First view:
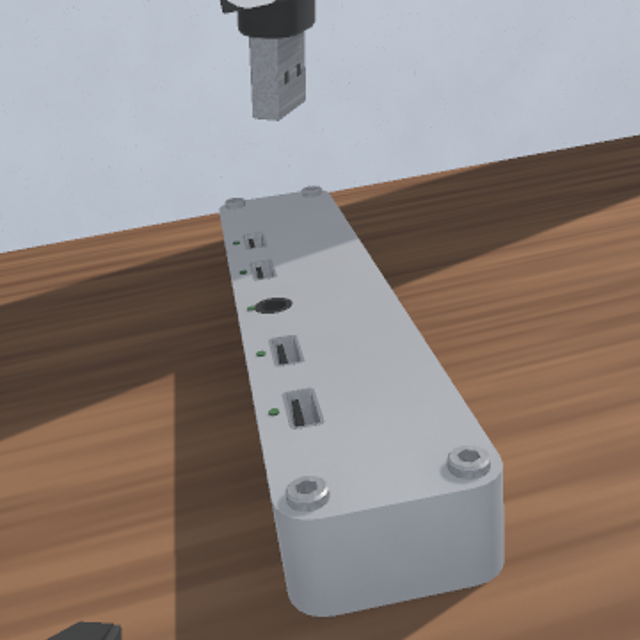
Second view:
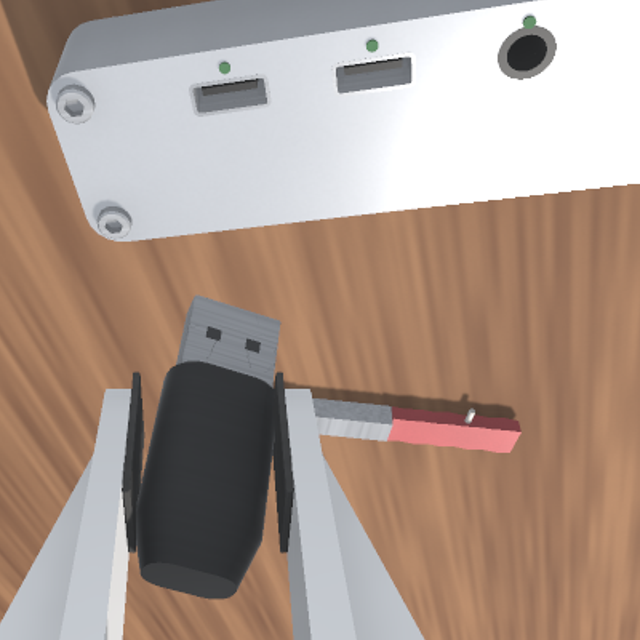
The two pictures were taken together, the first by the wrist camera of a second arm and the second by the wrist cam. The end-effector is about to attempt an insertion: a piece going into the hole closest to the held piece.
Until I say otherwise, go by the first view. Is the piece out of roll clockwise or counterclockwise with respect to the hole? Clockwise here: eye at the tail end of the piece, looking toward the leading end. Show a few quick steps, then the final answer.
Across its leading end, its midline runs from x=266, y=108 to x=293, y=111
Matched to the hole, that would run from x=265, y=110 to x=294, y=109
So it's rolled about 28° clockwise
=> clockwise

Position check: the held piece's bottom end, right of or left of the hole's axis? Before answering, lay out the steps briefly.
Leading end at x=280, y=109, hole at x=302, y=407
Gap along the axis ≈ 52.5 mm
Pushed straight in, it lands at x=318, y=398
Its miss has a component of 16.8 px right
Scale that way ≈ 5.43 px/mm
Offset = 16.8 / 5.43 = 3.1 mm
=> right

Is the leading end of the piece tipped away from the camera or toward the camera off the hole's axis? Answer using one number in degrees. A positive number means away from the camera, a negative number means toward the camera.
5

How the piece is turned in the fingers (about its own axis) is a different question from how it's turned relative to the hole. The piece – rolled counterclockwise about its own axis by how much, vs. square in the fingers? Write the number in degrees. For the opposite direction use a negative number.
-17

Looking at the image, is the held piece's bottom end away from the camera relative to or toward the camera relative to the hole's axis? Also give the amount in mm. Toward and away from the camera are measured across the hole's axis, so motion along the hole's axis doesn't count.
away, 2.7 mm

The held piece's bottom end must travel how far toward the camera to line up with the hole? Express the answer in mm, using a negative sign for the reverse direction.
2.7

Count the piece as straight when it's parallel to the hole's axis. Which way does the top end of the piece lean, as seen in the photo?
Right

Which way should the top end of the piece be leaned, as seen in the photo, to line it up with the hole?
Left
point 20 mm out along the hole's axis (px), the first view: x=288, y=308
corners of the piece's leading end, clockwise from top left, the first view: x=252, y=118, x=280, y=99, x=306, y=101, x=279, y=121
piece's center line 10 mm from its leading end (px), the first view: x=278, y=43
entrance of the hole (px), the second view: x=230, y=95
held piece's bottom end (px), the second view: x=233, y=316
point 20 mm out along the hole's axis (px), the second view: x=223, y=160
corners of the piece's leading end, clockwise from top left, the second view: x=195, y=292, x=281, y=319, x=269, y=339, x=186, y=313
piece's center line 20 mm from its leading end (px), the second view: x=212, y=442
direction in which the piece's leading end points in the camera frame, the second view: [0.14, -0.80, 0.58]
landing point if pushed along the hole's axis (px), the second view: x=247, y=111

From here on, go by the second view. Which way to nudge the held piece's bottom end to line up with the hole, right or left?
left

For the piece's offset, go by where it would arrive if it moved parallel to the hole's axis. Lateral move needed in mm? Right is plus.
-3.2 mm

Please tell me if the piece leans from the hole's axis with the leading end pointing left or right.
right

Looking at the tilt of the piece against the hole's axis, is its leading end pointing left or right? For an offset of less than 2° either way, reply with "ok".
right
